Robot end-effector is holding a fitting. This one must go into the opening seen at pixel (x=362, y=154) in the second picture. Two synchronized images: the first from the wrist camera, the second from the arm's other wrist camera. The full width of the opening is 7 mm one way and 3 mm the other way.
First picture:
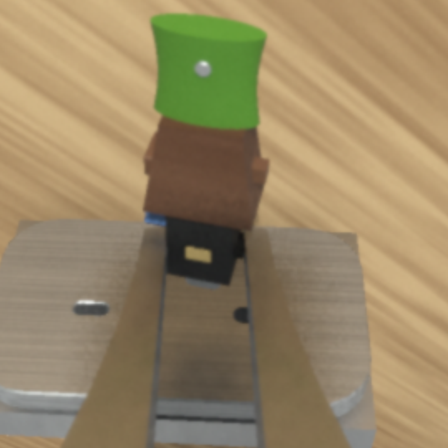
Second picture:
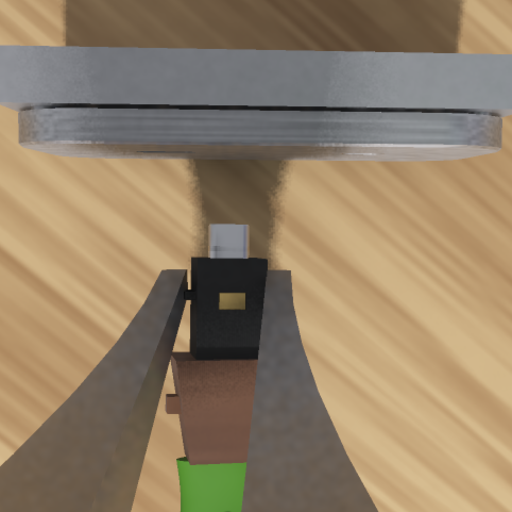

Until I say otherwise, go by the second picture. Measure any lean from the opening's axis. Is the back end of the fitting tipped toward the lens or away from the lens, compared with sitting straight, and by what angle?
Toward the lens, 2°

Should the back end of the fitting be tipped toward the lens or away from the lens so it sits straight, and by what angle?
Away from the lens, 2°
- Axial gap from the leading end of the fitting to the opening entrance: 11.7 mm
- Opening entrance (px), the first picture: (91, 308)
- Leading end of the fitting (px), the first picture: (203, 282)

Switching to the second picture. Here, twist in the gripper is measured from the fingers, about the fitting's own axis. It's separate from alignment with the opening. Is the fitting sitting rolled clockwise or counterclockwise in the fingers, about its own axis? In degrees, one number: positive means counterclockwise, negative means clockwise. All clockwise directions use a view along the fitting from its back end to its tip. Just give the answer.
-14

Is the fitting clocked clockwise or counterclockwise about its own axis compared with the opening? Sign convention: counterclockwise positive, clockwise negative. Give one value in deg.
-10

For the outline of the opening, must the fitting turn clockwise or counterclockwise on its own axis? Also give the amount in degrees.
Counterclockwise, 10°
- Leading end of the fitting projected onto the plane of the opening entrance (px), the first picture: (203, 323)
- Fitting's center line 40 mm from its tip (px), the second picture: (225, 468)
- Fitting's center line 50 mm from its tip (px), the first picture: (207, 45)
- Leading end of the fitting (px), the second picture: (229, 224)

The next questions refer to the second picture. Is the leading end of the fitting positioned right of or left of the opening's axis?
Left

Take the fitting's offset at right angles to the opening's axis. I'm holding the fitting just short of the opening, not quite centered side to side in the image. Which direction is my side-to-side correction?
Rightward.
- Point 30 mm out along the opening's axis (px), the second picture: (360, 333)
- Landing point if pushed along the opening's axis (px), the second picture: (229, 151)

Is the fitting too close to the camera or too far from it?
Too close

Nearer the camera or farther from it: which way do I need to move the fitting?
Farther from it.
